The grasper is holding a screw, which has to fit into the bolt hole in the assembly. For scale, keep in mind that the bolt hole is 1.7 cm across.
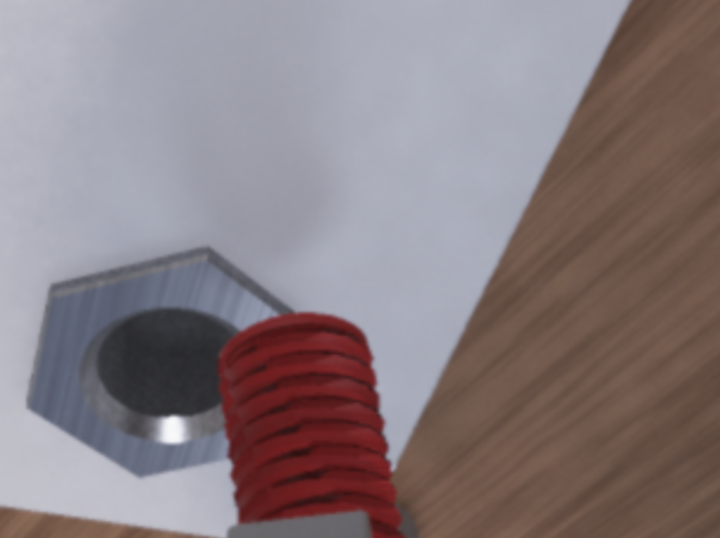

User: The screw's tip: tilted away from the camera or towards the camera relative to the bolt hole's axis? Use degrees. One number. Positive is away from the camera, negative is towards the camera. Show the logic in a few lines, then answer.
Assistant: Tip at (293, 352)
10 mm back along its center line: (305, 437)
If it were straight, that would be at (299, 421)
The difference has a component of 19.7 px away from the camera
At about 7.19 px/mm, that's 19.7 / 7.19 = 2.7 mm
Its back end leans asin(2.7 / 10) = 16° that way, so its tip points towards the camera
So: -16
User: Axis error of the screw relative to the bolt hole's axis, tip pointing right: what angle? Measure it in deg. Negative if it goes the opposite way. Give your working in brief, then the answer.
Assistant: Tip at (293, 352)
10 mm back along its center line: (305, 437)
If it were straight, that would be at (299, 421)
The difference has a component of 6.6 px right
At about 10.25 px/mm, that's 6.6 / 10.25 = 0.6 mm
Its back end leans asin(0.6 / 10) = 3° that way, so its tip points left
So: -3
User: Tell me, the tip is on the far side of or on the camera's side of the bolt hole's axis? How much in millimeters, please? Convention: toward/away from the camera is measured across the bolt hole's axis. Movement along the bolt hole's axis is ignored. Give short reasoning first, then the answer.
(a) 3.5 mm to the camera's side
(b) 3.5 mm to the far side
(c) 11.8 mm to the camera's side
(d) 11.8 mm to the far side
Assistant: Tip at (293, 352), bolt hole at (170, 377)
Gap along the axis ≈ 9.7 mm
Pushed straight in, it lands at (287, 291)
Its miss has a component of 80.3 px towards the camera
Scale that way ≈ 6.8 px/mm
Offset = 80.3 / 6.8 = 11.8 mm
So: c
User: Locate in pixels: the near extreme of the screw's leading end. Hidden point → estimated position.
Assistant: (295, 312)
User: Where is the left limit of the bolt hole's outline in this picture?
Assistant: (96, 381)
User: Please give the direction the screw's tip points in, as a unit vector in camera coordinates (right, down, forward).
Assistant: [-0.09, -0.87, 0.49]
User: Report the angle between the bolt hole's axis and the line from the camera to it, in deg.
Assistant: 43 degrees
